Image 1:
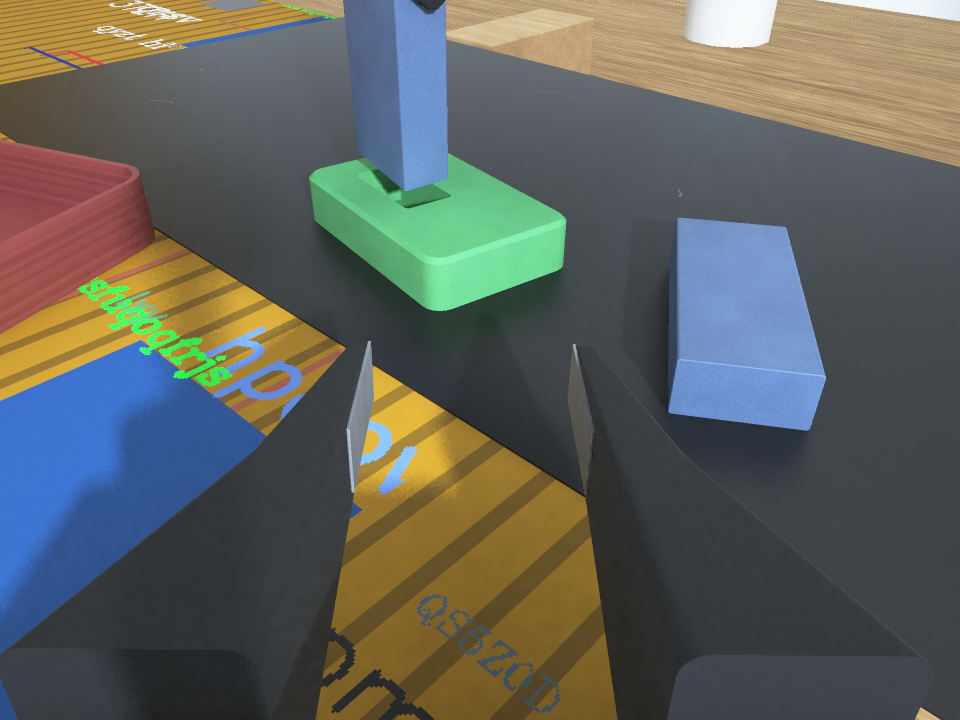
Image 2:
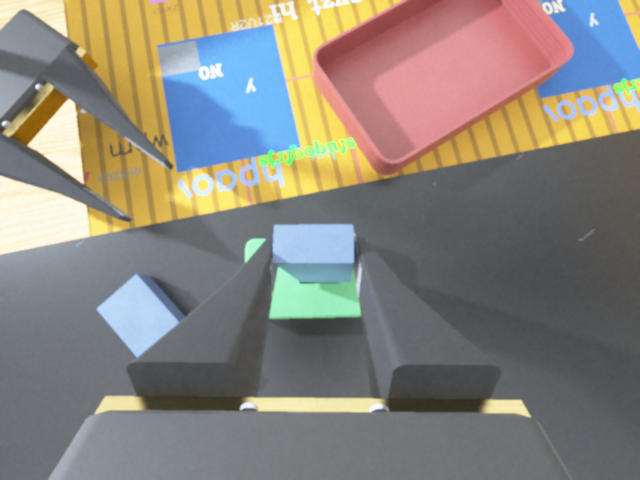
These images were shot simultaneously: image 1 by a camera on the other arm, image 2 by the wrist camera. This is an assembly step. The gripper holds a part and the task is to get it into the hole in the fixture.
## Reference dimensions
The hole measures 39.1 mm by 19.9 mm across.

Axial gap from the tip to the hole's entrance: 8.2 mm
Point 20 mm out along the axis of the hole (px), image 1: (399, 133)

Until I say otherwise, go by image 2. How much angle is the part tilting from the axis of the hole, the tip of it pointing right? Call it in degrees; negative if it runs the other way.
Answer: +5.3
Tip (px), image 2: (325, 269)
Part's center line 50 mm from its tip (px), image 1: (393, 27)
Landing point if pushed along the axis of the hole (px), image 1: (402, 185)
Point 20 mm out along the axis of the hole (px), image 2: (325, 267)
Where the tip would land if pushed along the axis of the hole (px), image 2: (324, 270)
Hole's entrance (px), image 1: (402, 185)

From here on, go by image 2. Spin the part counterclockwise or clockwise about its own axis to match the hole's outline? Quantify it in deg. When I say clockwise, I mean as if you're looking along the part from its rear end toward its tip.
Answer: Counterclockwise, 1.8 degrees

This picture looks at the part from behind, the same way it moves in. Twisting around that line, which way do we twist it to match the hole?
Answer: Counterclockwise.

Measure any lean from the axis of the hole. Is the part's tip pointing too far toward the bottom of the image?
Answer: Yes

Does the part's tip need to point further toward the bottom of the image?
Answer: No
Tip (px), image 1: (401, 164)
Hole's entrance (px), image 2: (324, 270)
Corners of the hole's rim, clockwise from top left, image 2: (298, 257), (350, 256), (351, 283), (298, 284)
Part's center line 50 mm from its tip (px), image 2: (319, 257)
